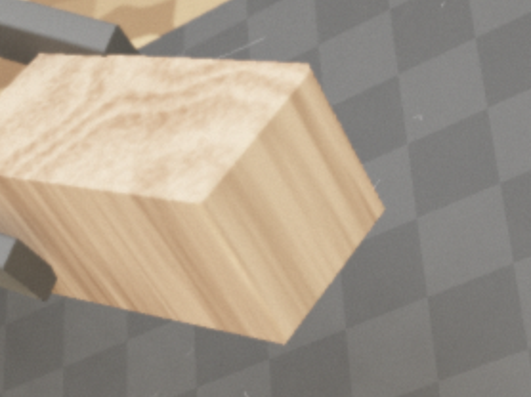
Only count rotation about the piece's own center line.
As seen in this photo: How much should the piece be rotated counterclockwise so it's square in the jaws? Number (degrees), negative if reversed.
19
